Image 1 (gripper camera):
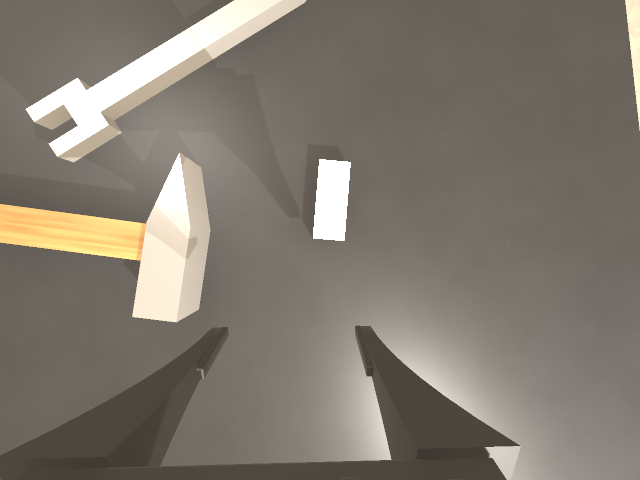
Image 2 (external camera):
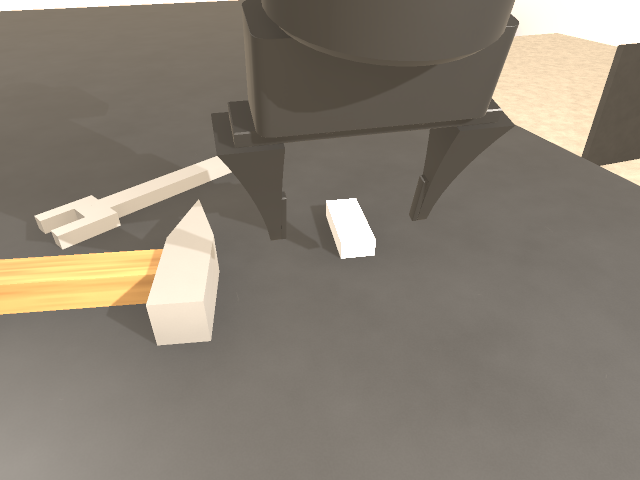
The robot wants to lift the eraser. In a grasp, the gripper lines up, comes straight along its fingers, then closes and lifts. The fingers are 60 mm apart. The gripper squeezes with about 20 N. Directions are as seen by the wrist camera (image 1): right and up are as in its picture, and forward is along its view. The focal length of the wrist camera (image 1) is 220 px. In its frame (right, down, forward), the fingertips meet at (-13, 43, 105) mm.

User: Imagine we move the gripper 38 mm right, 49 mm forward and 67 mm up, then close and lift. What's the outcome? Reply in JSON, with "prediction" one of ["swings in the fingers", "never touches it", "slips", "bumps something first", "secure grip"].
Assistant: {"prediction": "secure grip"}

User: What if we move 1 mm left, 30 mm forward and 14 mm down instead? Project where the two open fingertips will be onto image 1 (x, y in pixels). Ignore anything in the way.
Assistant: (247, 334) and (345, 333)

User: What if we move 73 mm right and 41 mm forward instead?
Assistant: (365, 305) and (454, 304)

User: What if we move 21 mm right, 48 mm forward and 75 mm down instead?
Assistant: (287, 410) and (373, 408)

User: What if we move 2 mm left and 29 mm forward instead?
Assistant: (245, 311) and (344, 310)
